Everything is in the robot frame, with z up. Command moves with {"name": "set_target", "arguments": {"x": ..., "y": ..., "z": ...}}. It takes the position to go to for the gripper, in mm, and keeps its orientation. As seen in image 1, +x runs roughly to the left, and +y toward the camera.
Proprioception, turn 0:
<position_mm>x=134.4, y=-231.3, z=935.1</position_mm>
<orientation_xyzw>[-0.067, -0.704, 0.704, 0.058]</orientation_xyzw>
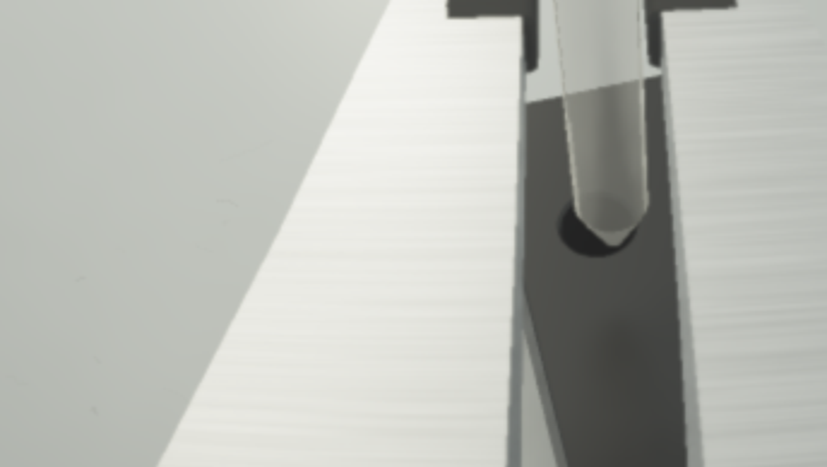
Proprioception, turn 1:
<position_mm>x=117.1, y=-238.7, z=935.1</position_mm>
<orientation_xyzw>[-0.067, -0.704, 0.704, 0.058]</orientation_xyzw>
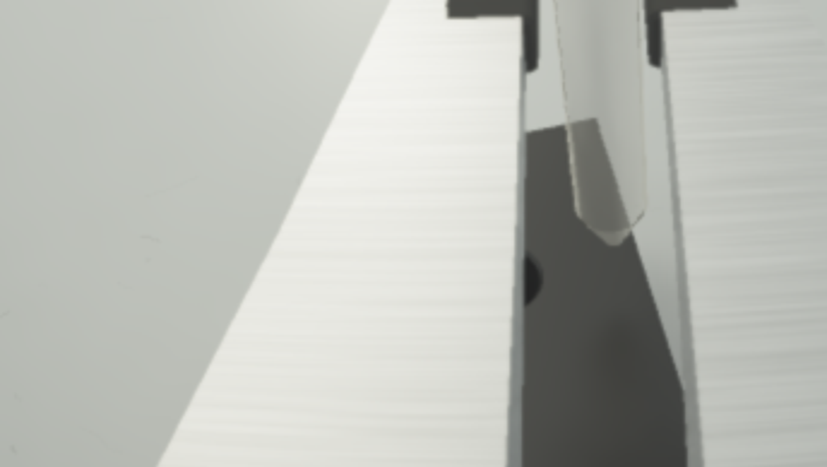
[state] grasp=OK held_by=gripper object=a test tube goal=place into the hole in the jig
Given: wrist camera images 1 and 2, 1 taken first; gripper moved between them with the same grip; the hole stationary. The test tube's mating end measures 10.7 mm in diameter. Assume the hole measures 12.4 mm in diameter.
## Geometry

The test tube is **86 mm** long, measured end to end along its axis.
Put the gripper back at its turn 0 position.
{"name": "set_target", "arguments": {"x": 134.4, "y": -231.3, "z": 935.1}}
